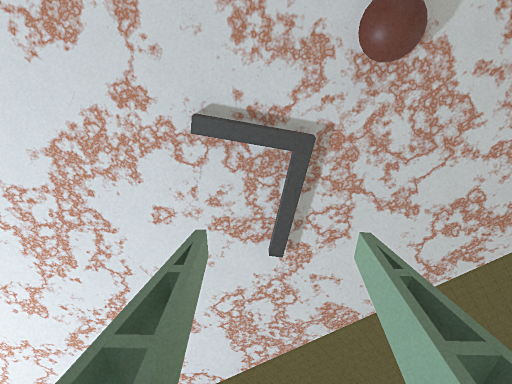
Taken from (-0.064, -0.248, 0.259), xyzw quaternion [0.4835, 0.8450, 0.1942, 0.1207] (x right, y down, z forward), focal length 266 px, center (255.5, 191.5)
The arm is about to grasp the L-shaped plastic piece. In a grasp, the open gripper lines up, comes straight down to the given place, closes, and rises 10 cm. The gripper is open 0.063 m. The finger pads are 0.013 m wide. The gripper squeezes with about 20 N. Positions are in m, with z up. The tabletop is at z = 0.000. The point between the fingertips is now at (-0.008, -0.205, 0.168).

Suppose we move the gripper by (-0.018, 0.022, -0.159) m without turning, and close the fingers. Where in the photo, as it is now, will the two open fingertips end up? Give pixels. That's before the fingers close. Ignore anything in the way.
(266, 135) and (332, 136)

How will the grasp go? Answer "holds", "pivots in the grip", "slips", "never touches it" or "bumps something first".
bumps something first

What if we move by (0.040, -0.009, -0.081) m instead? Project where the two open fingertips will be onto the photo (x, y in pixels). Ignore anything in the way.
(192, 207) and (276, 209)

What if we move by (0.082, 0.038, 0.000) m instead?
(205, 369) and (315, 371)

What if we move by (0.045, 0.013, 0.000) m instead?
(193, 315) and (319, 318)

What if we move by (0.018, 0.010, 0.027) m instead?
(197, 331) and (369, 335)

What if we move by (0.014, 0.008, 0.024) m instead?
(199, 317) and (369, 320)

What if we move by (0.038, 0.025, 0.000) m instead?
(220, 317) and (346, 319)

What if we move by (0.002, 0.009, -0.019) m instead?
(228, 230) and (355, 232)

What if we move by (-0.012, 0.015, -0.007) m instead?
(251, 228) and (395, 230)
